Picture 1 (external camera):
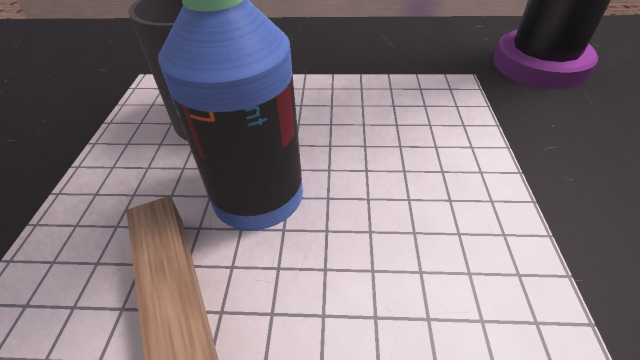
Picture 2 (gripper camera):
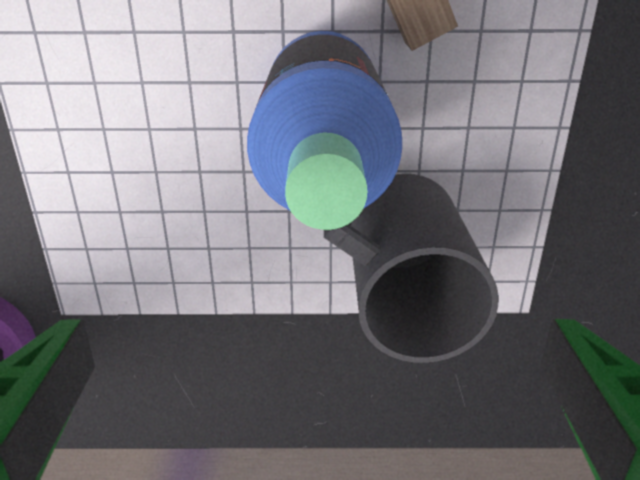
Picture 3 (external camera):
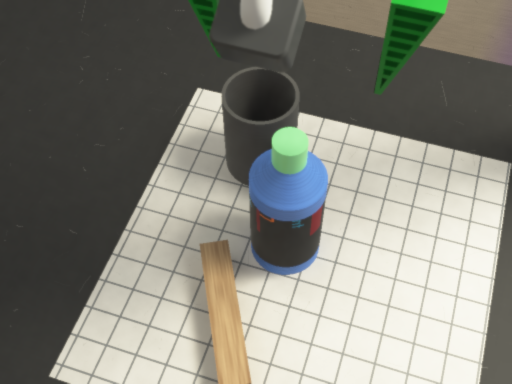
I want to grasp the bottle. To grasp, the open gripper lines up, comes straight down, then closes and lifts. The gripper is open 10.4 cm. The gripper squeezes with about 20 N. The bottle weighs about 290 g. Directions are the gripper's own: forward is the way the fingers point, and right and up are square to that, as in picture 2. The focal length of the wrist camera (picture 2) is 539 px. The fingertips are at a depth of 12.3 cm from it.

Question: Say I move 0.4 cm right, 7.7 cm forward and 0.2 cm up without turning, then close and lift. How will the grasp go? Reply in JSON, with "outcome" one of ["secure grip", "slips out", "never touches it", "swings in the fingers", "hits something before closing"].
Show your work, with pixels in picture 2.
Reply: Open fingertips: (182, 197) and (477, 197)
Their height above the table: 15.1 cm
Way in: clear.
The fingers overlap it by 0.5 cm from their tips.
Width at the pads: 2.7 cm
Once gripped, the pads press on it head-on.
Weight: about 290 g
Center of mass: (323, 118), 0.4 cm horizontally from the middle of where it's gripped
The pads can hold that.
Answer: {"outcome": "secure grip"}
